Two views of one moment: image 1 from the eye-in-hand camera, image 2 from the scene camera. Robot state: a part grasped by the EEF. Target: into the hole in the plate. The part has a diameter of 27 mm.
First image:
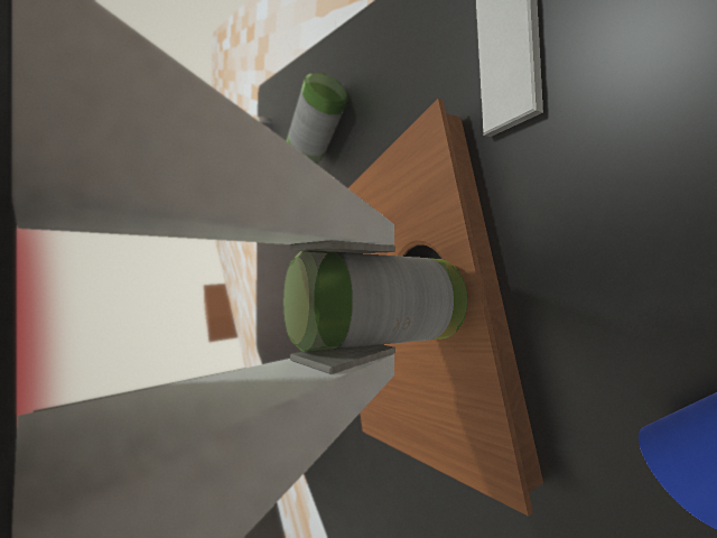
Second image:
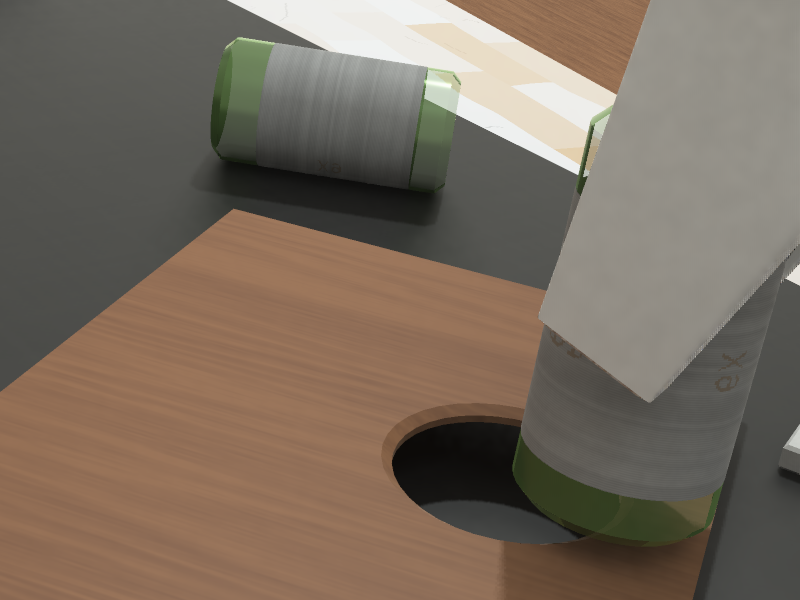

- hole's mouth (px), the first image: x=418, y=285
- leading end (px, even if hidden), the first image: x=441, y=298
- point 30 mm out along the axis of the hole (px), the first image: x=350, y=293
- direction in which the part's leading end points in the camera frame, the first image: [0.88, 0.04, 0.47]
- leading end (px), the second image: x=609, y=500
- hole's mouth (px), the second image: x=508, y=468
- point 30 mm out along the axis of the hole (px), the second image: x=546, y=275
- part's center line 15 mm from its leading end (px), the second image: x=635, y=399
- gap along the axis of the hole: 4 mm
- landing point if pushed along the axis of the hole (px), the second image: x=604, y=523
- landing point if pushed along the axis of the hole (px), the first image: x=448, y=297
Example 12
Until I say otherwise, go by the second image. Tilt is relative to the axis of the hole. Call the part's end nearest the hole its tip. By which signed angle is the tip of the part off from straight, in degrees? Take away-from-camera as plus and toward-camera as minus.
-5°
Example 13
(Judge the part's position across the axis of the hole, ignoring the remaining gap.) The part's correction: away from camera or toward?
Away from the camera.
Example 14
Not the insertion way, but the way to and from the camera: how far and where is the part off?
8 mm too close to the camera
